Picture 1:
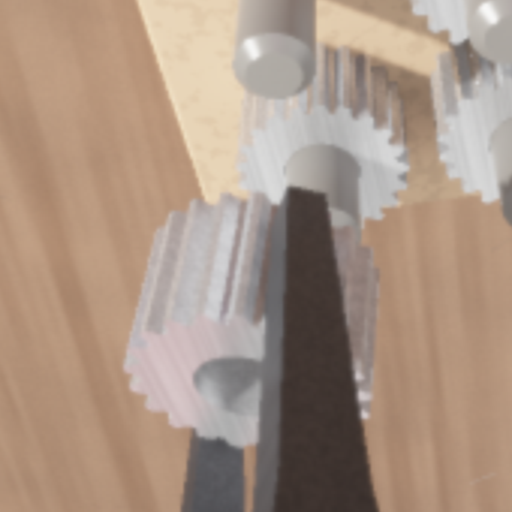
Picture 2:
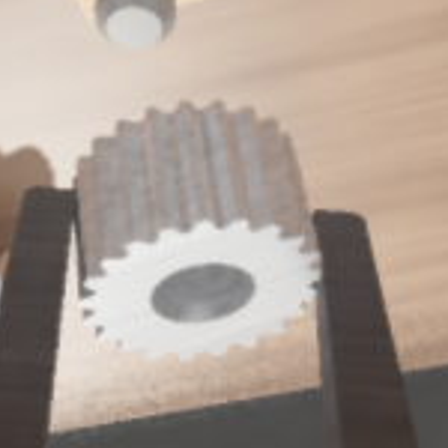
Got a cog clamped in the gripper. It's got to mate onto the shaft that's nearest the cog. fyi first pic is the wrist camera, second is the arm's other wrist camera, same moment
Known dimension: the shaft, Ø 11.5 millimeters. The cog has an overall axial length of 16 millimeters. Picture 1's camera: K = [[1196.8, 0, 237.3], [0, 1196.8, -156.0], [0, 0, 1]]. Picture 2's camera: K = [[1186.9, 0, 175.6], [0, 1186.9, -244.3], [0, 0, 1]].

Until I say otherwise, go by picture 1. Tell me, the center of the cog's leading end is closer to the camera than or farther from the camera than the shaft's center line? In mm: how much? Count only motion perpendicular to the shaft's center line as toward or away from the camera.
Farther, 7.8 mm
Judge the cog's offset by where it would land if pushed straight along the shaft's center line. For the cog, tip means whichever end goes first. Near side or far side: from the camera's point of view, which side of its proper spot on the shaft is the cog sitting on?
Far side
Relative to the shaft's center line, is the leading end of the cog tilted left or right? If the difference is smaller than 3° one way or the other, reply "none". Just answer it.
Right
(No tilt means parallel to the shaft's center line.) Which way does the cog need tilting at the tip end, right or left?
Left
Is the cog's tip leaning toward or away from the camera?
It's leaning toward the camera.
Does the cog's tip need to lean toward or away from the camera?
It needs to lean away from the camera.
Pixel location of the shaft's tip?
(273, 75)
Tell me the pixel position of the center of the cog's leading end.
(265, 264)
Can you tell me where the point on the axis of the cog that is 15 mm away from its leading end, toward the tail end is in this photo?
(246, 383)
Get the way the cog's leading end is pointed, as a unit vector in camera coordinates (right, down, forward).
[0.16, -0.59, 0.79]
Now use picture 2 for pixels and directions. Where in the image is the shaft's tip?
(134, 28)
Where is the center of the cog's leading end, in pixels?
(185, 172)
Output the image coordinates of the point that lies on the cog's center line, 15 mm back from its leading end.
(202, 289)
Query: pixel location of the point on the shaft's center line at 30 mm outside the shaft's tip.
(118, 210)
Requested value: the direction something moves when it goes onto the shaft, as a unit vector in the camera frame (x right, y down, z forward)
[0.03, -0.52, 0.85]
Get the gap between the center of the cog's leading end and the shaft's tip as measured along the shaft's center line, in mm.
25.4 mm
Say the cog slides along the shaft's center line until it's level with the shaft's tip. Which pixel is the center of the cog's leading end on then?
(189, 22)
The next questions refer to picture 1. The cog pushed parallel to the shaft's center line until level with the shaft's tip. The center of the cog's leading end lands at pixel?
(272, 120)
